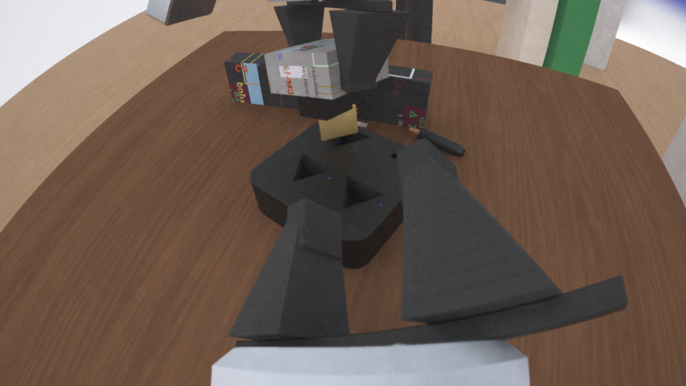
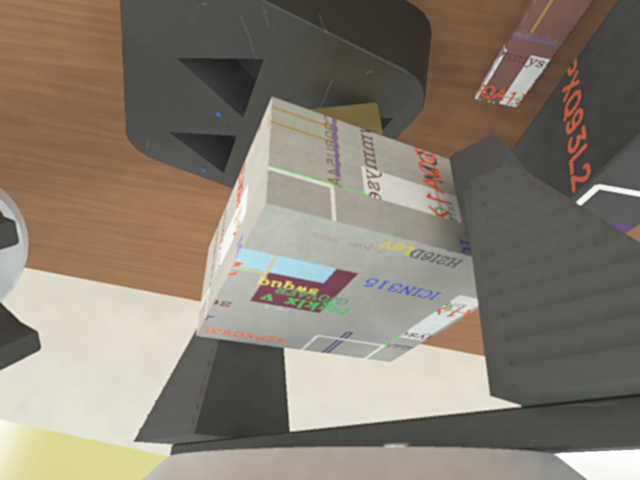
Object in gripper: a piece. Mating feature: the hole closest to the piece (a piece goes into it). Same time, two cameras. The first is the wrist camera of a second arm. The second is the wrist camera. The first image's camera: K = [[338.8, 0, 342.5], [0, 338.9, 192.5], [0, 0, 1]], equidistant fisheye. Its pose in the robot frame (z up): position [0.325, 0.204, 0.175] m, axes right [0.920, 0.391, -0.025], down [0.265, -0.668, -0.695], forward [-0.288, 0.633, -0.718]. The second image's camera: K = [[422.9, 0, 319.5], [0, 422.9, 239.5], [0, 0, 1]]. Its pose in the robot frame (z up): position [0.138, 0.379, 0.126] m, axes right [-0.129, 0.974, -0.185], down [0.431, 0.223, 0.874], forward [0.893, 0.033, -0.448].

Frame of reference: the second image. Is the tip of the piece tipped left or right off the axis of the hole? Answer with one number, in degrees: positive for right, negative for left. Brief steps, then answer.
Tip at (334, 126)
50 mm back along its center line: (344, 258)
If it were straight, that would be at (301, 269)
The difference has a component of 38.7 px right
At about 3.91 px/mm, that's 38.7 / 3.91 = 9.9 mm
Its rear end leans asin(9.9 / 50) = 11° that way, so its tip points left
So: -11
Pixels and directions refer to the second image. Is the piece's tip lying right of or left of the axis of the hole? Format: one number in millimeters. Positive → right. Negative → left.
-5.9
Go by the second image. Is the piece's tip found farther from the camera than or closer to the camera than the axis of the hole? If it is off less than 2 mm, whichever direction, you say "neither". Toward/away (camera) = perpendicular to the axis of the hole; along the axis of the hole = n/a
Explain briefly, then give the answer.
The second image: tip at (334, 126), hole at (350, 133)
The first image: tip at (336, 133), hole at (348, 136)
Let g be the gap along the axis, d the offset away from the second image's camera, and s the offset to the right in the second image
s ≈ -5.9 mm
In the second image it looks -1.2 mm out along the axis: 0.75 g + 0.66 d + 0.02 s = -1.2
In the first image it looks -8.7 mm across the axis (right is positive): 0.93 d + 0.36 s = -8.7
Solving: g = 4.8 mm, d = -7.1 mm
So: closer
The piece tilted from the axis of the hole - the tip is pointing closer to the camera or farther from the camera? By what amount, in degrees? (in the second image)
farther, 10 degrees
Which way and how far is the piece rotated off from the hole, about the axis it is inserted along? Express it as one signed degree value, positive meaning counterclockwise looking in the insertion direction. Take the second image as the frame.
-2°
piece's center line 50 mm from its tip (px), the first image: (327, 64)
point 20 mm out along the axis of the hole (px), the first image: (348, 112)
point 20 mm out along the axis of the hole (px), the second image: (341, 182)
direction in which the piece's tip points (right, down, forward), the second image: [-0.03, -0.81, 0.58]
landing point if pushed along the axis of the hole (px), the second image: (336, 115)
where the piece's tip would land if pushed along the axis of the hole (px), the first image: (336, 138)
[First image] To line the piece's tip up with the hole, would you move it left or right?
right
